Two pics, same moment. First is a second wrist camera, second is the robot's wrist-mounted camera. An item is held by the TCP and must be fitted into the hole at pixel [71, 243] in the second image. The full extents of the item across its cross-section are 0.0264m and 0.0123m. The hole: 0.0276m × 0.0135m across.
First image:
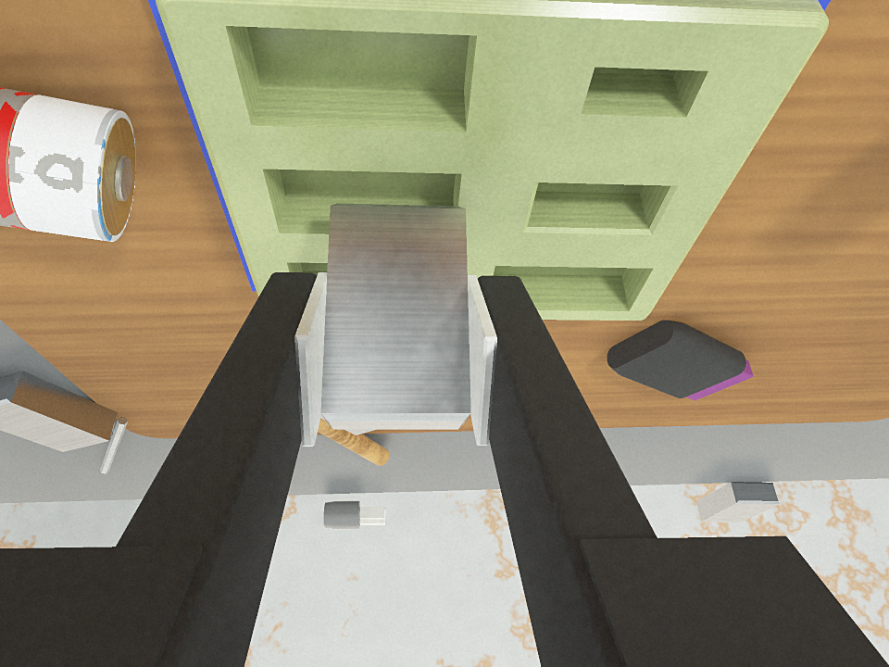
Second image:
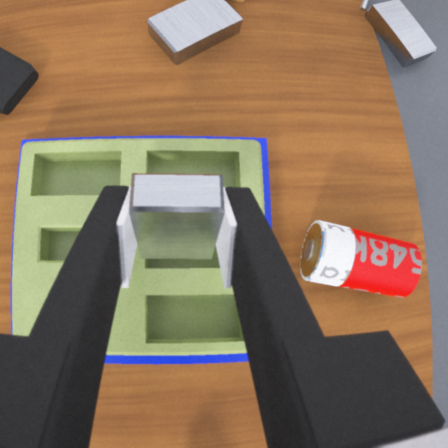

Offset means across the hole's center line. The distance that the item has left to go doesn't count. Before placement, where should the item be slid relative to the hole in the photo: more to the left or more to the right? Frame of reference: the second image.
It should be slid more to the left.

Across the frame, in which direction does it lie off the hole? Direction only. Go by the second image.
right

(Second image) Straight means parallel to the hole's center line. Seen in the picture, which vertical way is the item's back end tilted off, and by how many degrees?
Up, 14°

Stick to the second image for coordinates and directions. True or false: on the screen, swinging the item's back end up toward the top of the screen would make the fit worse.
True
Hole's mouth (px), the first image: (597, 210)
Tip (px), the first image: (398, 216)
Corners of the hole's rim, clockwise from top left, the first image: (539, 185), (672, 188), (649, 232), (527, 229)
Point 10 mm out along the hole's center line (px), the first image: (604, 247)
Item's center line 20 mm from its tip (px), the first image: (397, 308)
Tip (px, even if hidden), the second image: (176, 244)
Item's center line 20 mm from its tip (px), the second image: (176, 223)
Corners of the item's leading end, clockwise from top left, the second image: (145, 232), (207, 232), (208, 256), (144, 256)
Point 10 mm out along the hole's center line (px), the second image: (64, 240)
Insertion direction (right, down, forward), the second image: [-0.08, 0.17, 0.98]
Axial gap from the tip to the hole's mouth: 3 mm
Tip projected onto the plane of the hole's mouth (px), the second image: (176, 245)
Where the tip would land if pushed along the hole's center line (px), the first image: (398, 204)

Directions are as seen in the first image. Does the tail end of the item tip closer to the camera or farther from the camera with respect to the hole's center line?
Farther

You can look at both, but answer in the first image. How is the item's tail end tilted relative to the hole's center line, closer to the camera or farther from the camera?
Farther
